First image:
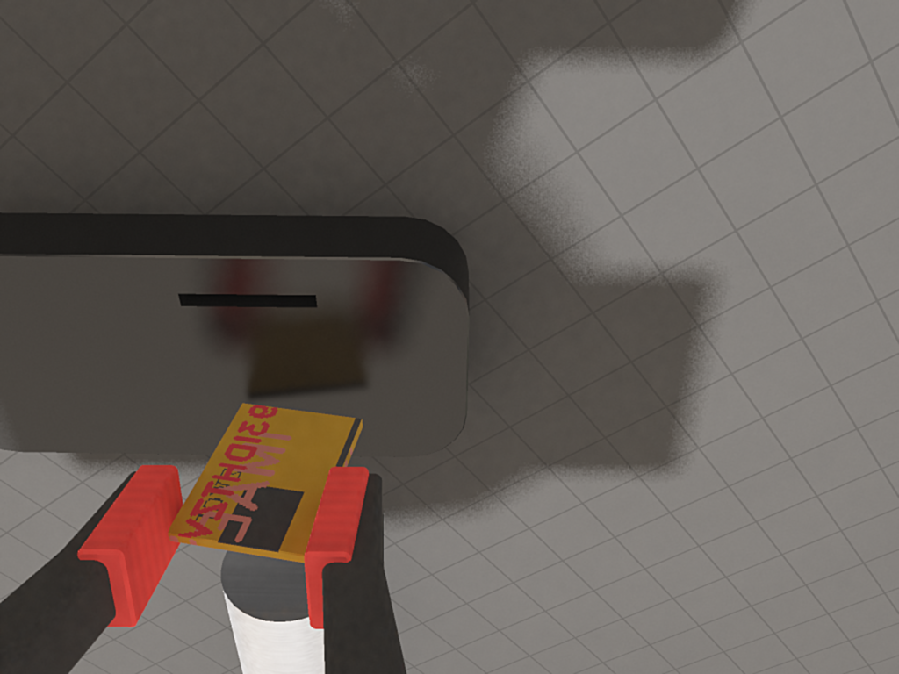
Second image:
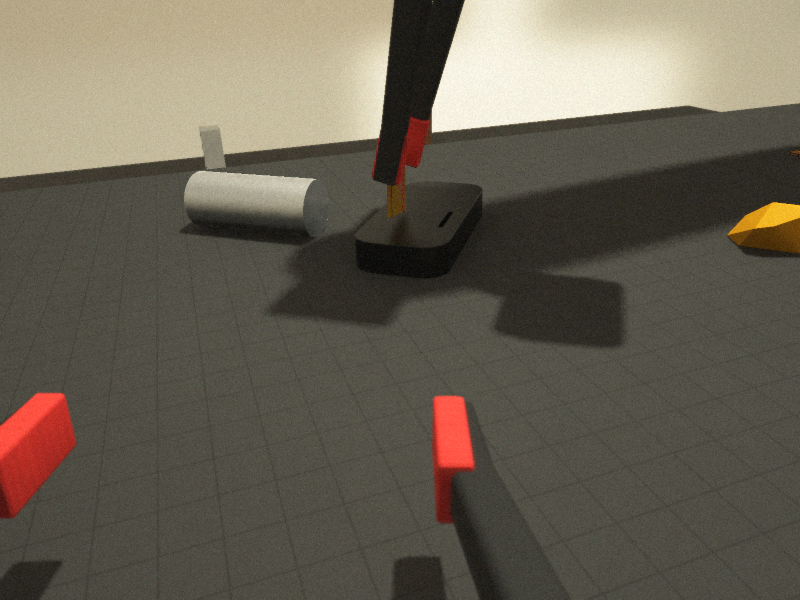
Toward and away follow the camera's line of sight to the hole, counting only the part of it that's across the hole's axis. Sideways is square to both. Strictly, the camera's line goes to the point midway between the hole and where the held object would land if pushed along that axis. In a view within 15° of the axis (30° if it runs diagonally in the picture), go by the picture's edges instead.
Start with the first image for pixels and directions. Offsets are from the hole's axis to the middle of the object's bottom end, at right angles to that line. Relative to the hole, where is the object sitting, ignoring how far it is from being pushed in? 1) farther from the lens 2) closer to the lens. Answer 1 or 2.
1

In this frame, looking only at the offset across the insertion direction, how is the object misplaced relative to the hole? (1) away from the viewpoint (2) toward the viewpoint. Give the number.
1

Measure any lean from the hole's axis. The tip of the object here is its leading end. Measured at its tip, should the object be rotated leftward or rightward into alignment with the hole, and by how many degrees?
Leftward, 9°

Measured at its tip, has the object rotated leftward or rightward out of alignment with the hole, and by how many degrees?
Rightward, 9°

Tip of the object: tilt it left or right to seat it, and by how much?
Left by 9°

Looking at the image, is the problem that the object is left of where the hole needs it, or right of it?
It's right of it.

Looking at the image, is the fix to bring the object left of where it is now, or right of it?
The fix is to bring it left.

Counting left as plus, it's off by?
-16 mm

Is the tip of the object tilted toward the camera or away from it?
toward
